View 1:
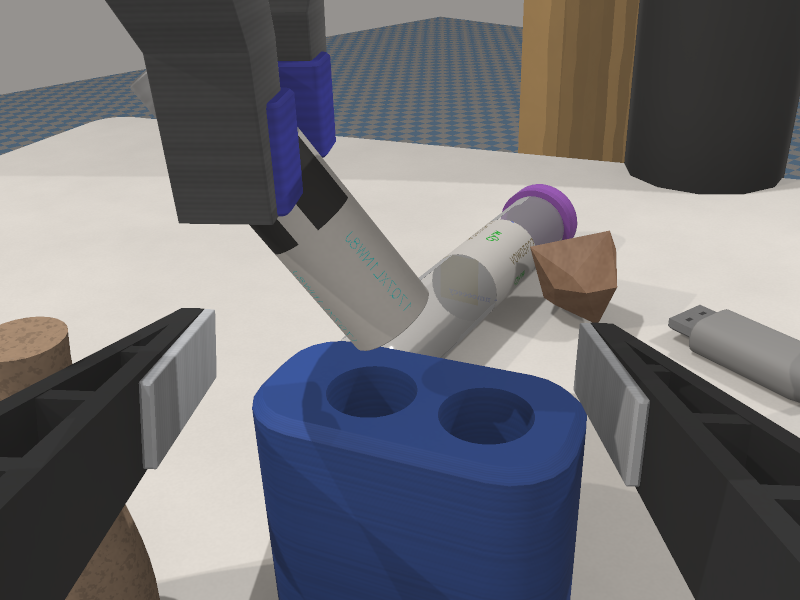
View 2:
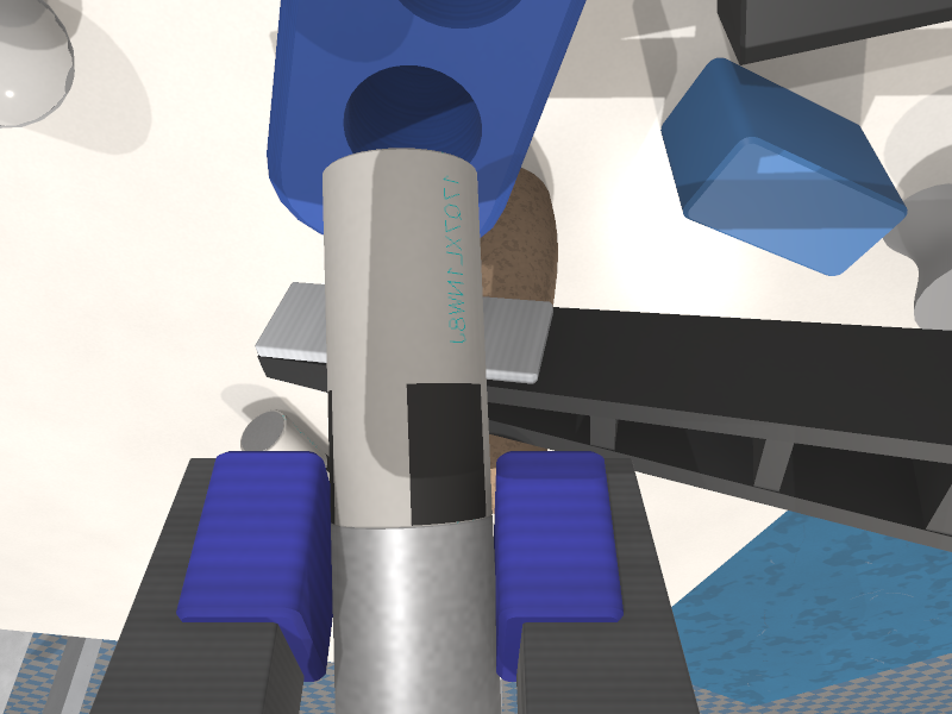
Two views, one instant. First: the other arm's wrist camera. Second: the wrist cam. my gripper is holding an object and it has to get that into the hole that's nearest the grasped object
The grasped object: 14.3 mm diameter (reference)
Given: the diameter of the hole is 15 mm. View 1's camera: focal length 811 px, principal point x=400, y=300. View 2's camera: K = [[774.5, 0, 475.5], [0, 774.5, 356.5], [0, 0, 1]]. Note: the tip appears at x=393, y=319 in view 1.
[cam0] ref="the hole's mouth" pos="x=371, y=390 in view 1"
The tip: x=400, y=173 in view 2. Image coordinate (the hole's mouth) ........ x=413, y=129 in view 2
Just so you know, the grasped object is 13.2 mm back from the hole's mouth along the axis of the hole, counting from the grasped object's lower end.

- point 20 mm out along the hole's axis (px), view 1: x=365, y=280
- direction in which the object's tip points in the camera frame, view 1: [0.59, 0.72, 0.35]
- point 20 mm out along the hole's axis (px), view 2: x=401, y=254
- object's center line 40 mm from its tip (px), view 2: x=415, y=615
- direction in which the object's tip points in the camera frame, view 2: [-0.04, -0.99, 0.10]
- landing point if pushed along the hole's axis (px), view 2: x=408, y=96
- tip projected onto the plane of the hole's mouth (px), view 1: x=395, y=390

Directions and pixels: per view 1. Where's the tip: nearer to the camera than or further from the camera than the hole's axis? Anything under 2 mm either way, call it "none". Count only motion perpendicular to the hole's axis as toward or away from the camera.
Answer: none

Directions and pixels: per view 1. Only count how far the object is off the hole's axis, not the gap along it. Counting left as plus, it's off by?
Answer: -3.9 mm

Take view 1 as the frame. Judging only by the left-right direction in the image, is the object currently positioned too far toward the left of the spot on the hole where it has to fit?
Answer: No

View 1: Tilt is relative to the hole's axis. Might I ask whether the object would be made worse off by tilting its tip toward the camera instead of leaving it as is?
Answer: Yes

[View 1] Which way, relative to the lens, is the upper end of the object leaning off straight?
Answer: Away from the lens
